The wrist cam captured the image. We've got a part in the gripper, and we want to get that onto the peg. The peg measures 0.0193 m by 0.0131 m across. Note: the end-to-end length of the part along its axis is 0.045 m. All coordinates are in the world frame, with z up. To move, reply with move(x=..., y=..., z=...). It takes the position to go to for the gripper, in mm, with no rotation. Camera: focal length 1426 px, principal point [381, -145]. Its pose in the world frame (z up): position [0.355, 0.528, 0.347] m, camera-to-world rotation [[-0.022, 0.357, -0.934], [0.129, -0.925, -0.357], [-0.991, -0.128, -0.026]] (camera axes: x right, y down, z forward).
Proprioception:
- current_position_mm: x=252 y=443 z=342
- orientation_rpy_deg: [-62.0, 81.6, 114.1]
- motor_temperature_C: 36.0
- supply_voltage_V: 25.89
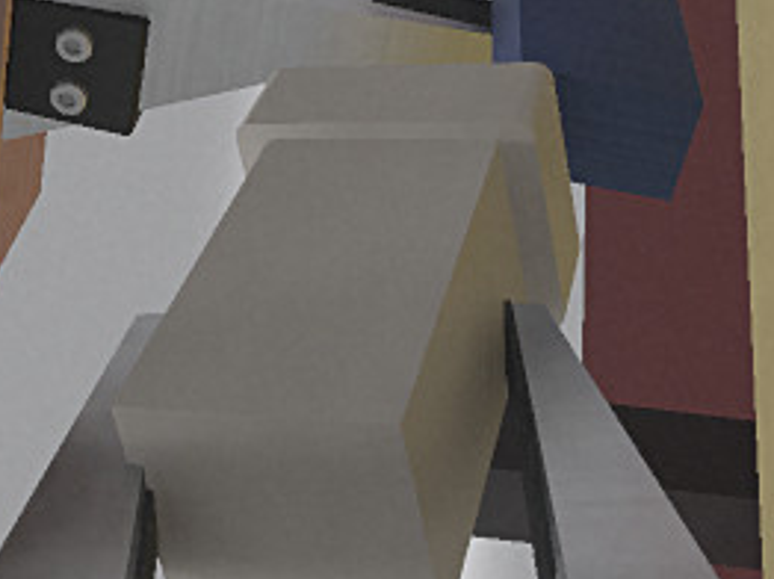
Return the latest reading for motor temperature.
36.0 C
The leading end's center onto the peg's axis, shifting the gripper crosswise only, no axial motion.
move(x=253, y=445, z=324)
